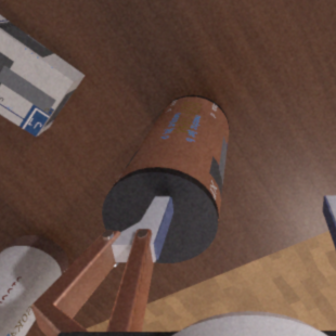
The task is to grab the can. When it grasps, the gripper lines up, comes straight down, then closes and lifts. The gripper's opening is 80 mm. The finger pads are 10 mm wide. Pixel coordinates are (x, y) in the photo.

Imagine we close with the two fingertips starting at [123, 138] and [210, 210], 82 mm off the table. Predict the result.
It's held firmly, and lifts cleanly.
